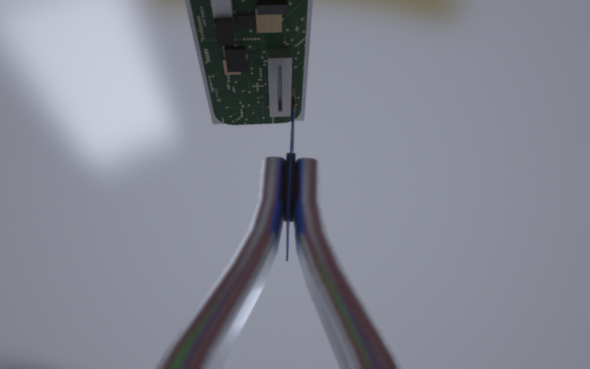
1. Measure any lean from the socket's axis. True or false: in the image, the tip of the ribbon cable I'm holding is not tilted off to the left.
True
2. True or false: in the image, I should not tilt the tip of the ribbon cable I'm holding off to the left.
False
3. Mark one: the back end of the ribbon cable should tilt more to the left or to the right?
right
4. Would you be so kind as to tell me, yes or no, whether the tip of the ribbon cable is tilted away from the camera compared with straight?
Yes
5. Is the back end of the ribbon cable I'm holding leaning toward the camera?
Yes.
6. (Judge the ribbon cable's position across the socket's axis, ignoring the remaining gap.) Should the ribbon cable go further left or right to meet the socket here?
left
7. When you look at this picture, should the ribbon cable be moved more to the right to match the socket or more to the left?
left
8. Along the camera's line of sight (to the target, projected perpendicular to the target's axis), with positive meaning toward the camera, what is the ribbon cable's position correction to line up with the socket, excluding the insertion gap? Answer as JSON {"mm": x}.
{"mm": -3}
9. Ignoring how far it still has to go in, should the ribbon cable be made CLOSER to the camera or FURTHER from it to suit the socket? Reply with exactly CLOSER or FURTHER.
FURTHER
